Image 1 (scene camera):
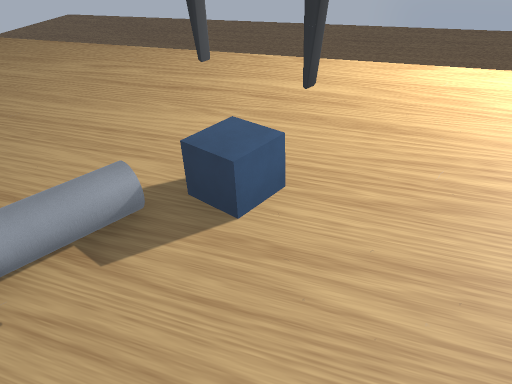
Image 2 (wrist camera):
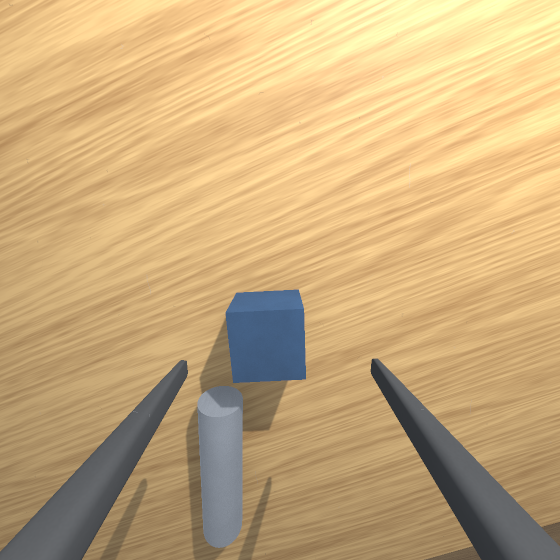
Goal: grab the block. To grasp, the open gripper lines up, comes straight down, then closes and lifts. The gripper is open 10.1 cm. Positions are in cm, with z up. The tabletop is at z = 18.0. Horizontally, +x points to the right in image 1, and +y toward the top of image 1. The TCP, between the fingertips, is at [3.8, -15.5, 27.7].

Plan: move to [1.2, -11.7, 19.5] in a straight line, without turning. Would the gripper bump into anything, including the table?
Yes.
